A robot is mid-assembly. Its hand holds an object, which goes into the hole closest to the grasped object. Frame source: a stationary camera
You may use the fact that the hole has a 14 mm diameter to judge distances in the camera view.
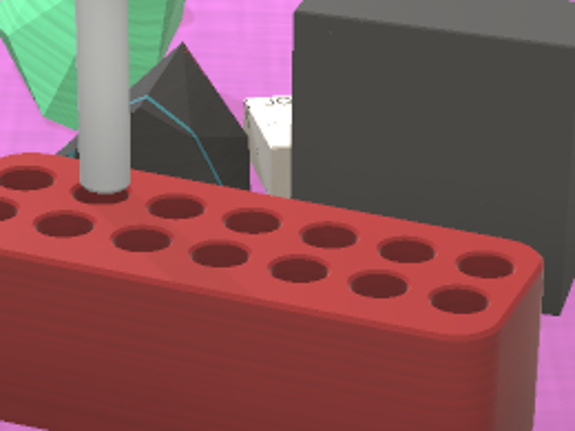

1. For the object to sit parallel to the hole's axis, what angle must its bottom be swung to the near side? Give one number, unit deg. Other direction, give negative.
0
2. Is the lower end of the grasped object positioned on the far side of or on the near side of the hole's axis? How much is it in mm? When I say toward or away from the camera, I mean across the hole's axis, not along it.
0 mm
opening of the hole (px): (101, 191)
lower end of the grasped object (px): (105, 184)
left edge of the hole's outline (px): (72, 192)
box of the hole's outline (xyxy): [72, 180, 129, 203]
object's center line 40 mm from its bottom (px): (102, 37)
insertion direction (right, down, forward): [-0.09, 0.88, 0.46]
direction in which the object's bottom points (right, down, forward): [-0.09, 0.88, 0.46]
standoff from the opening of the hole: 2 mm
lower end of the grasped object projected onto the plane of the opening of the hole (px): (105, 192)
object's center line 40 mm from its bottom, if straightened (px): (102, 37)
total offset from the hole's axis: 1 mm
